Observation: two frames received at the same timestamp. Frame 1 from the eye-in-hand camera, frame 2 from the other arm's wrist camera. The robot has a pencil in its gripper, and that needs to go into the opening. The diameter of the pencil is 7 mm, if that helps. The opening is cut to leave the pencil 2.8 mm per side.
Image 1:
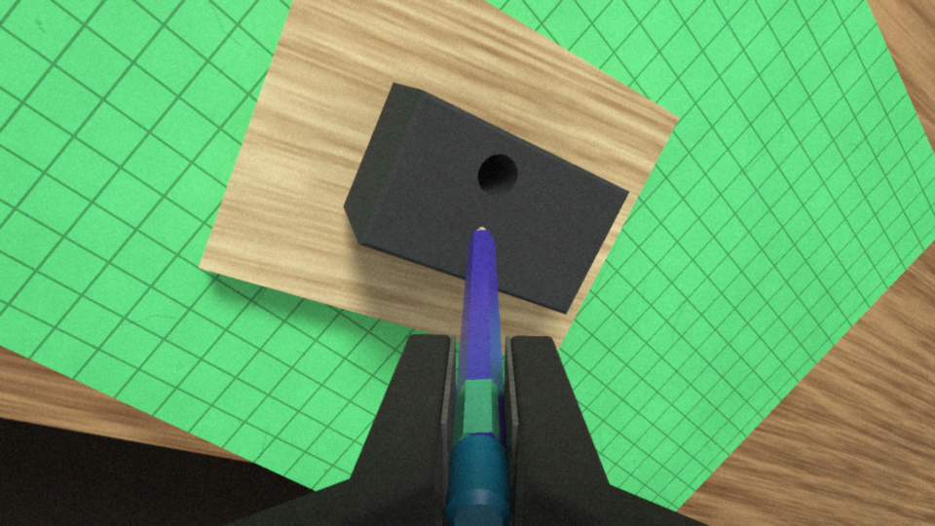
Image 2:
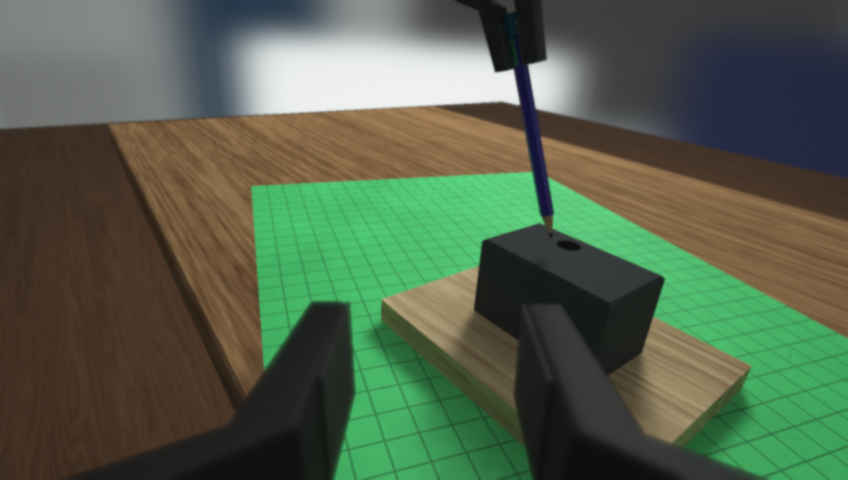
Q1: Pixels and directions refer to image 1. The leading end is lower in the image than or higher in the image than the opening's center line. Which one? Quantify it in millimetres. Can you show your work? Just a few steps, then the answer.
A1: Leading end at (481, 227), opening at (498, 175)
Gap along the axis ≈ 7.3 mm
Pushed straight in, it lands at (473, 220)
Its miss has a component of 43.0 px down in the image
Scale that way ≈ 3.27 px/mm
Offset = 43.0 / 3.27 = 13.1 mm
So: Lower, 13.1 mm
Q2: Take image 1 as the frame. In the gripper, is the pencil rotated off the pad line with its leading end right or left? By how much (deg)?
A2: 0°
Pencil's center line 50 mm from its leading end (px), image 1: (480, 299)
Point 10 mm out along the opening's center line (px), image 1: (510, 182)
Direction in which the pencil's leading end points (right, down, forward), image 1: [0.03, -0.35, 0.94]
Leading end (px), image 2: (551, 238)
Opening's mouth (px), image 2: (568, 245)
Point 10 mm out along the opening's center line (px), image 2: (572, 228)
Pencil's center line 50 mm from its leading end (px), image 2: (533, 139)
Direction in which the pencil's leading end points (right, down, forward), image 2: [0.24, 0.94, 0.26]
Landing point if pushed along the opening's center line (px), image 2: (548, 251)
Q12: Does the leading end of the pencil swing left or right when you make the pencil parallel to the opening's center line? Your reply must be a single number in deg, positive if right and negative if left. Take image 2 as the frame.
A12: -19
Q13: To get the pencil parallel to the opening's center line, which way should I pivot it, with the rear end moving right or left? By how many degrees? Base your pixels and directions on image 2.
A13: Right, 19°
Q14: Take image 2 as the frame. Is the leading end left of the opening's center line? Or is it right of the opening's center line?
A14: Left
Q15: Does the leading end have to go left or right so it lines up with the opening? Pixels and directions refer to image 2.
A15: Right
